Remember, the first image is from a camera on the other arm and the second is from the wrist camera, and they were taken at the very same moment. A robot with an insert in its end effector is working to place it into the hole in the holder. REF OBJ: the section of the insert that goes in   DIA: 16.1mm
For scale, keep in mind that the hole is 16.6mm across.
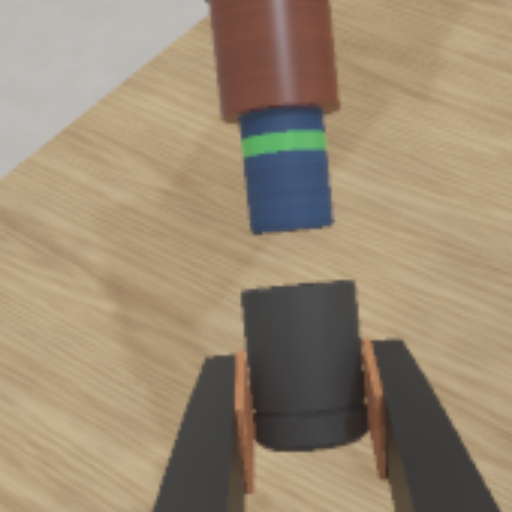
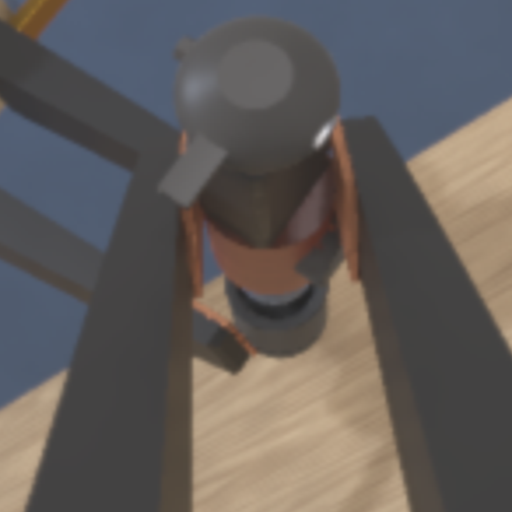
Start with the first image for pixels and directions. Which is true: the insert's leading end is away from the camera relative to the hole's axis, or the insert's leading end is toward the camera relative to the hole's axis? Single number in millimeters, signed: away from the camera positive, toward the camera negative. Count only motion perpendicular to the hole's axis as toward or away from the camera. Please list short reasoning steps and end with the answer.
The first image: tip at (292, 230), hole at (297, 285)
The second image: tip at (274, 266), hole at (276, 279)
Let g be the gap along the axis, d the offset away from the first image's camera, and s the offset to the right in the first image
s ≈ 0.0 mm
In the first image it looks 10.6 mm out along the axis: 1.0 g + 0.03 d = 10.6
In the second image it looks 0.0 mm across the axis (right is positive): 0.75 d - 0.67 s = 0.0
Solving: g = 10.6 mm, d = 0.0 mm
Final answer: 0.0
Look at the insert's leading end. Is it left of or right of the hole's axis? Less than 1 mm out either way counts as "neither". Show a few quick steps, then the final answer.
Tip at (292, 230), hole at (297, 285)
Gap along the axis ≈ 10.6 mm
Pushed straight in, it lands at (297, 285)
Its miss has a component of 0.1 px right
Scale that way ≈ 5.19 px/mm
Offset = 0.1 / 5.19 = 0.0 mm
Final answer: neither
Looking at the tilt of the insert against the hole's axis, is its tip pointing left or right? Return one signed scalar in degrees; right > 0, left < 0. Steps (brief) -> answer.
Tip at (292, 230)
30 mm back along its center line: (276, 70)
If it were straight, that would be at (277, 70)
The difference has a component of 0.8 px left
At about 5.3 px/mm, that's 0.8 / 5.3 = 0.2 mm
Its tail end leans asin(0.2 / 30) = 0° that way
Final answer: 0
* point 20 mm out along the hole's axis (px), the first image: (287, 180)
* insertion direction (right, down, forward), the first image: [0.09, 0.99, 0.10]
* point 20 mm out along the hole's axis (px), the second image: (272, 253)
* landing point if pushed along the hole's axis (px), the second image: (276, 279)
